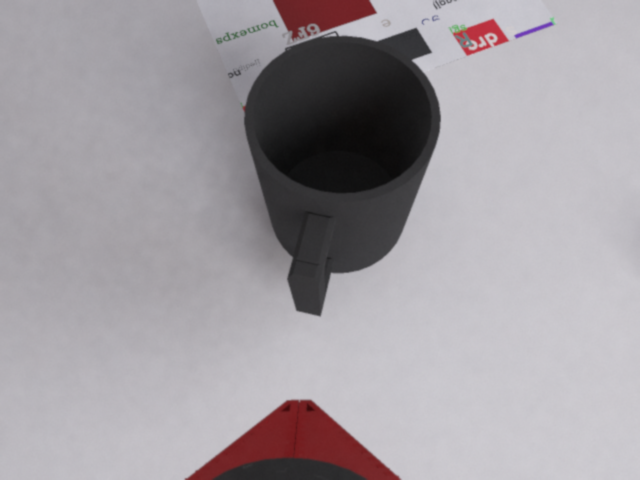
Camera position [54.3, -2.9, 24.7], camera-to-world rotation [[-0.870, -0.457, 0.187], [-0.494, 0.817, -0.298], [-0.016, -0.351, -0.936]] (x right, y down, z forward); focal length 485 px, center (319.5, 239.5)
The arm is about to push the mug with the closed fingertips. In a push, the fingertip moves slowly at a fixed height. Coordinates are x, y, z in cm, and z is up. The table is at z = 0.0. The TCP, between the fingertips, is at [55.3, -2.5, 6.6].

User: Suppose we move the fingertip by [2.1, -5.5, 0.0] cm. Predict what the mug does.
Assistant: It slides along with almost no turn.

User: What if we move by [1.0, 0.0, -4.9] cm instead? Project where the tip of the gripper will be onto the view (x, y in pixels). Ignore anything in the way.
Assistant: [287, 405]

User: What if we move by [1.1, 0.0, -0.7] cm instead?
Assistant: [274, 399]
